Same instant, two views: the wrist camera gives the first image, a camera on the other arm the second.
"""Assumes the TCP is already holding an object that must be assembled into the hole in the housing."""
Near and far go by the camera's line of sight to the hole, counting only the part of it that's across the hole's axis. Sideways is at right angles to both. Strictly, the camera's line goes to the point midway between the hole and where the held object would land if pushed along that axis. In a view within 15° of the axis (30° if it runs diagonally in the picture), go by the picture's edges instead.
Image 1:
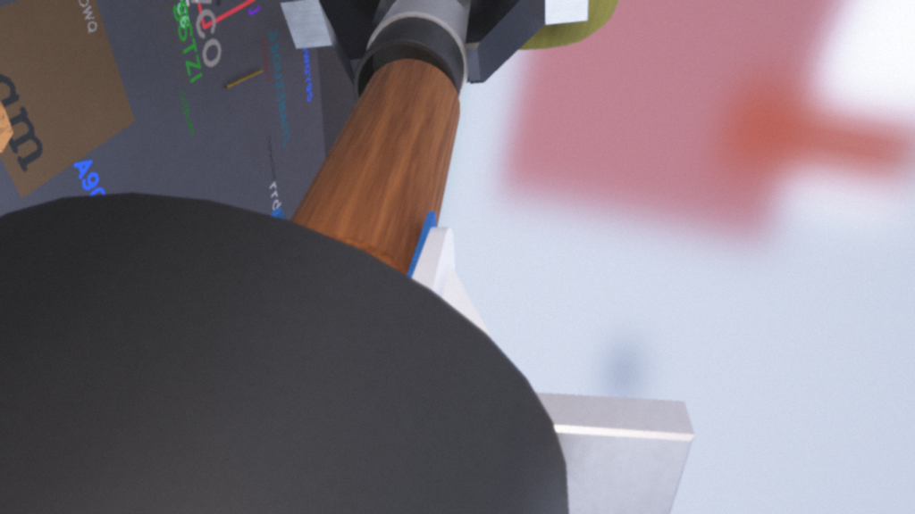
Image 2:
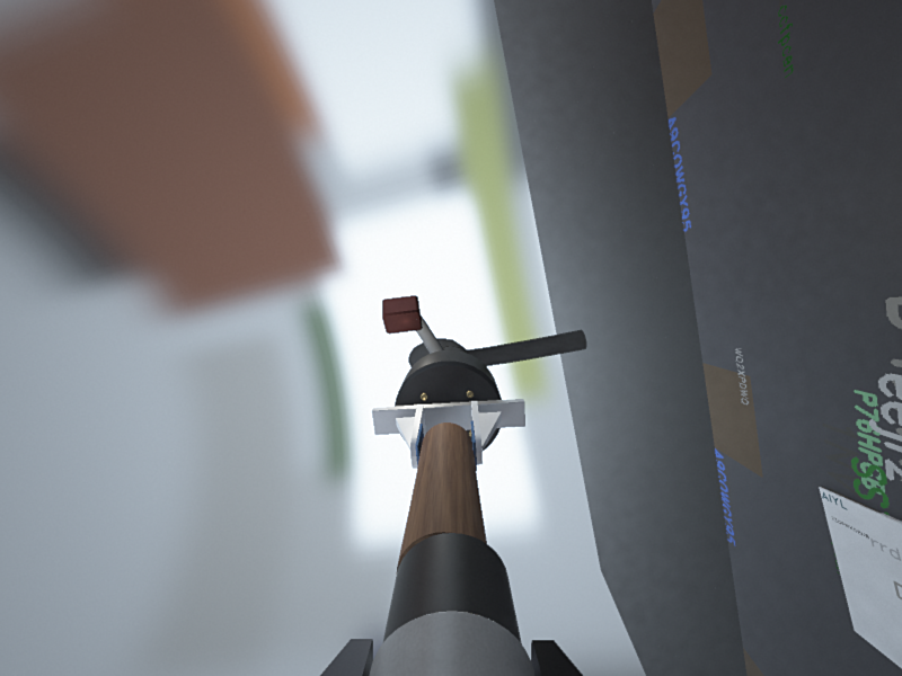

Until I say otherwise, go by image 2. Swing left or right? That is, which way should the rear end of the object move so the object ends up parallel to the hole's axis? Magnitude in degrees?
0°

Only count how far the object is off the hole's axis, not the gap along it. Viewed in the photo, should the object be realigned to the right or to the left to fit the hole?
Right

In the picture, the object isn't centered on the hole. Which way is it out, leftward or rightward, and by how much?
Leftward, 3 mm

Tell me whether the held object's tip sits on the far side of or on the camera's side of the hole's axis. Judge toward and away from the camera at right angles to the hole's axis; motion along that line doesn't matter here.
Far side

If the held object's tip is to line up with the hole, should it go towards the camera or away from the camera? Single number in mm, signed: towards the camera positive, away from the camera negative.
3

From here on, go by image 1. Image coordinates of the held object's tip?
(412, 107)

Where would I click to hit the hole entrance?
(405, 93)

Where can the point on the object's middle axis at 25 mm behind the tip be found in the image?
(398, 143)

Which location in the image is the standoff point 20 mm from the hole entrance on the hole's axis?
(394, 119)

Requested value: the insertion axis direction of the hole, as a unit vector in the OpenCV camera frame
[0.09, -0.63, 0.77]

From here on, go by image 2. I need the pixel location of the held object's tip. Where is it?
(443, 575)

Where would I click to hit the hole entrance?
(452, 583)

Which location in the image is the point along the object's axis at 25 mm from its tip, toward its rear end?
(445, 521)

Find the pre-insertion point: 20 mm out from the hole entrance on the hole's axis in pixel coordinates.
(452, 534)

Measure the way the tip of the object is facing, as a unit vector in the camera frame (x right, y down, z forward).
[0.00, 0.12, -0.99]

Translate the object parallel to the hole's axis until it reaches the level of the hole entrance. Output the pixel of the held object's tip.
(443, 590)

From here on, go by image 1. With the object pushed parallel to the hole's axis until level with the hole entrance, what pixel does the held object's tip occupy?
(414, 100)
